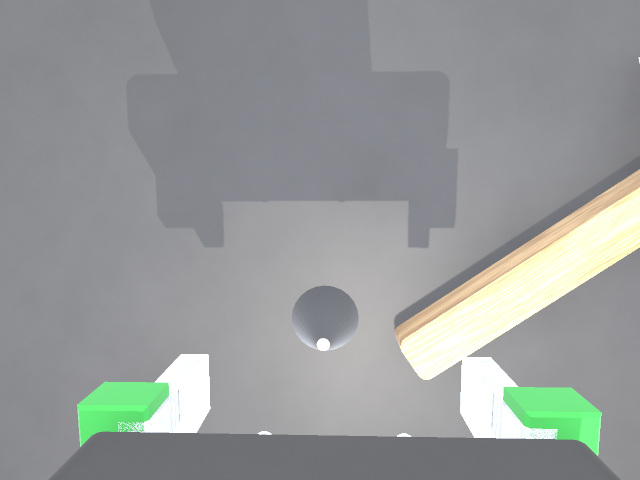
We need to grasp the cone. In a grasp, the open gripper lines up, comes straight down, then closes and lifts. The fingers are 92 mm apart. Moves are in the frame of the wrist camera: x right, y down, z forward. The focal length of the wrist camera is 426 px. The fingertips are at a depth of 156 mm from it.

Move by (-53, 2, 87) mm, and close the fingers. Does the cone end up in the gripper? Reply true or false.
false

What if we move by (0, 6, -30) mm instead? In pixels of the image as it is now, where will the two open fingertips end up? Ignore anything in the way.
(183, 436) and (495, 441)

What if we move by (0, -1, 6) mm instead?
(213, 374) and (455, 377)

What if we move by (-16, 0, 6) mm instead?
(173, 376) and (413, 379)

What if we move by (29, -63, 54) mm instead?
(295, 218) and (483, 218)
